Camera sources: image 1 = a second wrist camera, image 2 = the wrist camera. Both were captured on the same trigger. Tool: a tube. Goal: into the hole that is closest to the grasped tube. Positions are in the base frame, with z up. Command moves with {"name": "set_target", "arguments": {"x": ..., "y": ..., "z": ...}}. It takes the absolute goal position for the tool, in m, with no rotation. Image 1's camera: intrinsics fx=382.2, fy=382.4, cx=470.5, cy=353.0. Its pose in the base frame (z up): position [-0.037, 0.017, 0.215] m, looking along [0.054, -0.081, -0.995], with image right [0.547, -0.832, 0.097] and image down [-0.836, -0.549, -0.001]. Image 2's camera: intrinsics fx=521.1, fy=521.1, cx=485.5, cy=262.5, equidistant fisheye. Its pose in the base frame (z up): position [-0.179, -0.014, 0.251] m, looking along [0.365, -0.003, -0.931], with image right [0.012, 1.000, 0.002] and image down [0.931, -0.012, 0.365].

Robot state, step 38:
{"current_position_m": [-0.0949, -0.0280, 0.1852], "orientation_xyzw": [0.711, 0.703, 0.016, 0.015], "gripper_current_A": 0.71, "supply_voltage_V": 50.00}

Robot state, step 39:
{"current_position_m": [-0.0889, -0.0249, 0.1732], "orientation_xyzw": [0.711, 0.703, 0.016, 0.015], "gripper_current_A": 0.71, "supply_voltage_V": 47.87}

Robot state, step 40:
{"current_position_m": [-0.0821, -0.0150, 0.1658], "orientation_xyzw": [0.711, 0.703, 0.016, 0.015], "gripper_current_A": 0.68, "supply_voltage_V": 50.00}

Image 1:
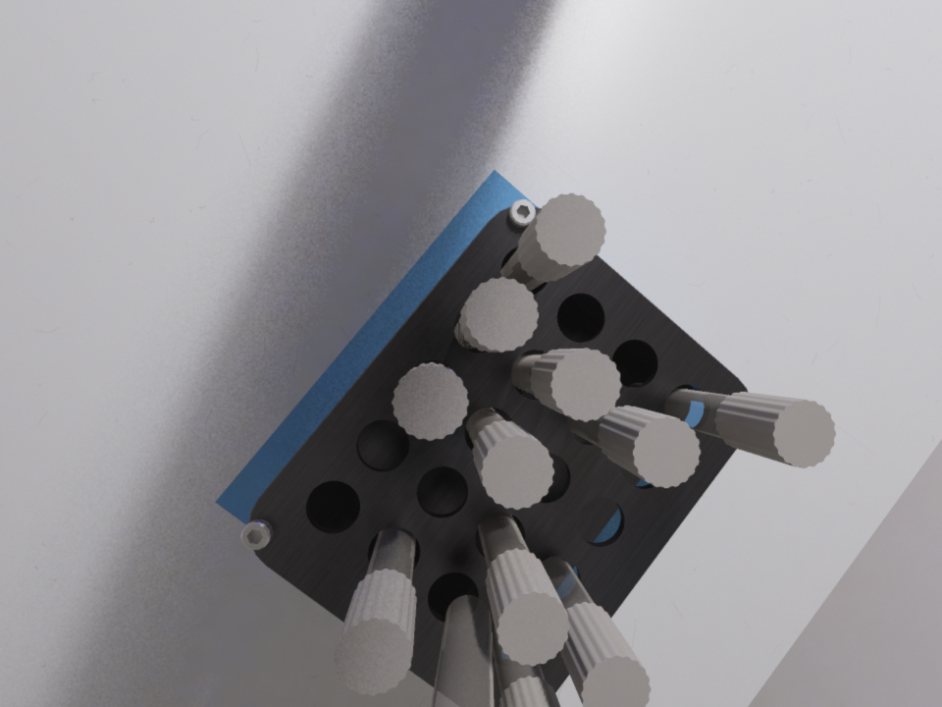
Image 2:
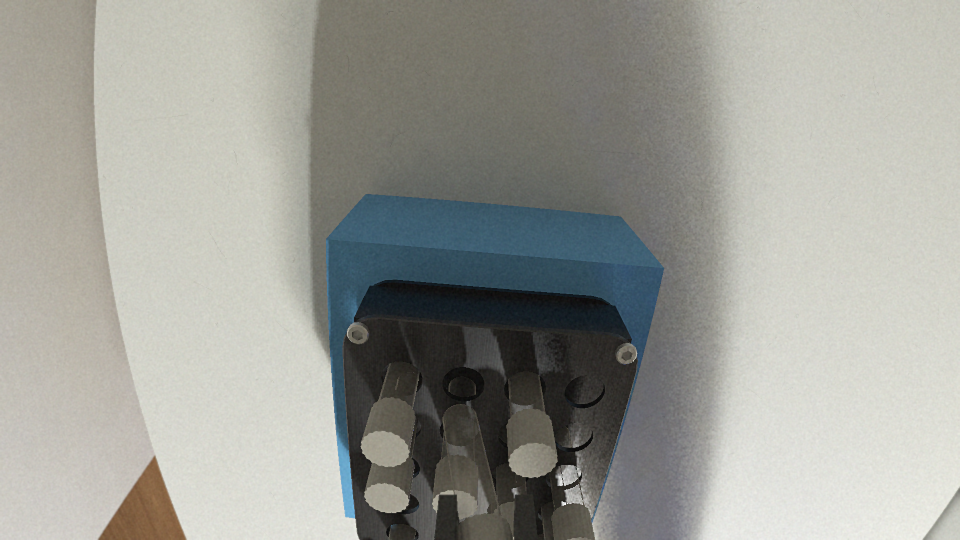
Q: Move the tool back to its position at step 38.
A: {"name": "set_target", "arguments": {"x": -0.0949, "y": -0.0280, "z": 0.1852}}
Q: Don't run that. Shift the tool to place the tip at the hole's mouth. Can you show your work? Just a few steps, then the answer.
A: Now at [-0.0821, -0.0150, 0.1658]
Move by [-0.0039, 0.0010, -0.0112]
x: -0.0821 - 0.0039 = -0.0860
y: -0.0150 + 0.0010 = -0.0140
z: 0.1658 - 0.0112 = 0.1546
Answer: {"name": "set_target", "arguments": {"x": -0.0860, "y": -0.0140, "z": 0.1546}}
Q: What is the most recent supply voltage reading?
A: 50.00 V
